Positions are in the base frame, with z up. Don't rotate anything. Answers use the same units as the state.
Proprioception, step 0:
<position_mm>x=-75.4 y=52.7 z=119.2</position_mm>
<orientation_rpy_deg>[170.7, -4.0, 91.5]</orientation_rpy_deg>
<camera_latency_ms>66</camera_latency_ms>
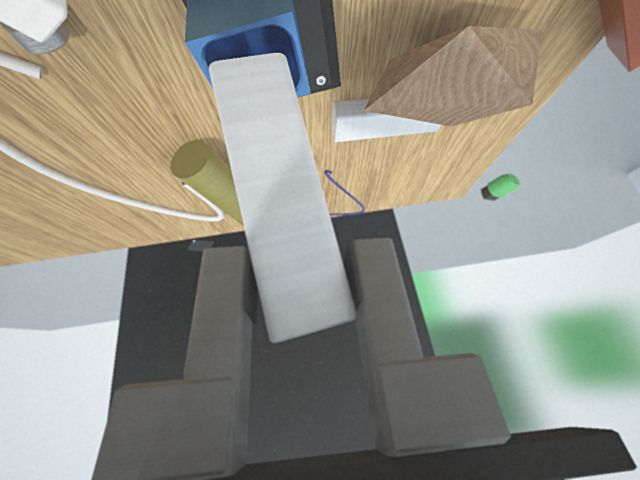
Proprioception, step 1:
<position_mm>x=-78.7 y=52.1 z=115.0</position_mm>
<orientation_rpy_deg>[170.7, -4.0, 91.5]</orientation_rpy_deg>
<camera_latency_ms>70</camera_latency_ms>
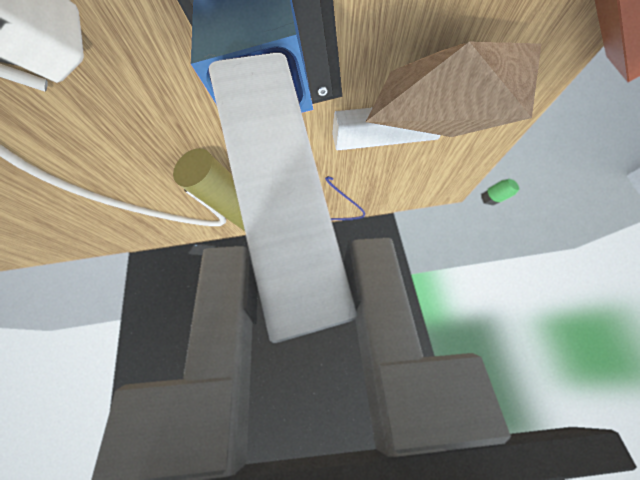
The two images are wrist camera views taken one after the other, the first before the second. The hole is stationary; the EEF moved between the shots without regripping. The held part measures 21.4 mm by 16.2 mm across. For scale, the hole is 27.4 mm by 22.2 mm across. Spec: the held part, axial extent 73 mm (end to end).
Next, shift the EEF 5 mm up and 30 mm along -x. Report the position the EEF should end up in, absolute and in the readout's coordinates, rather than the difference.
x=-108.7 y=52.1 z=120.0

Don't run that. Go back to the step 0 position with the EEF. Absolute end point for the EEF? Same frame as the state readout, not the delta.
x=-75.4 y=52.7 z=119.2
